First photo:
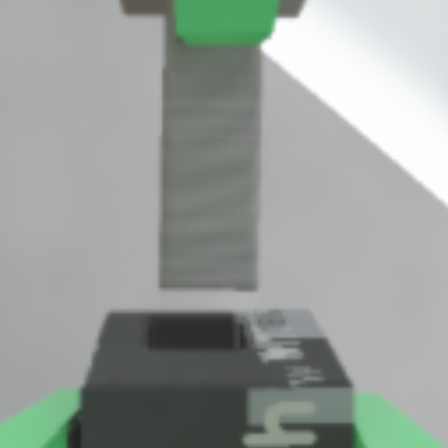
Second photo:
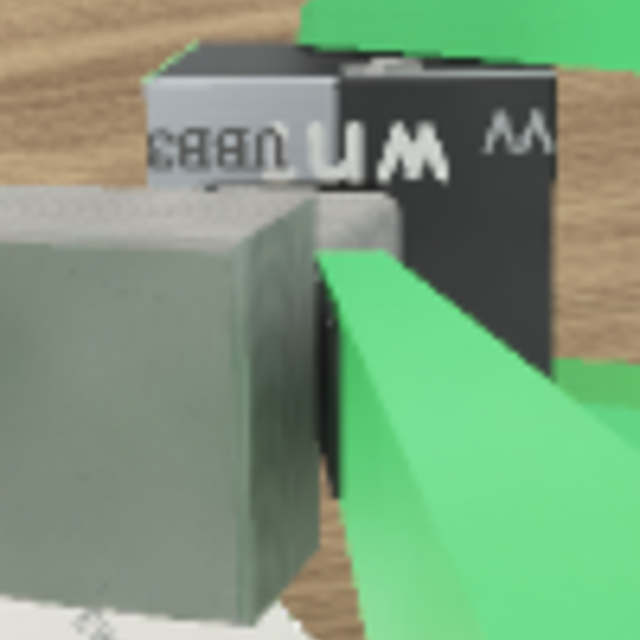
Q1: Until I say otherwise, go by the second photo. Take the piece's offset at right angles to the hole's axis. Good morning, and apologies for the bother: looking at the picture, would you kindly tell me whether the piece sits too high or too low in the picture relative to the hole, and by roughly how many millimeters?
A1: Too high, by 1.9 mm

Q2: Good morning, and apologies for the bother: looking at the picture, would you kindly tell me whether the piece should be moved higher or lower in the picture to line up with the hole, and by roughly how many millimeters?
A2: Lower, by 1.9 mm

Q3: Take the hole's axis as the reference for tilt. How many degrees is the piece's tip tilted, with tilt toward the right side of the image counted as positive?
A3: 11°

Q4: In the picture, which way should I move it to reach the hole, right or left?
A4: left
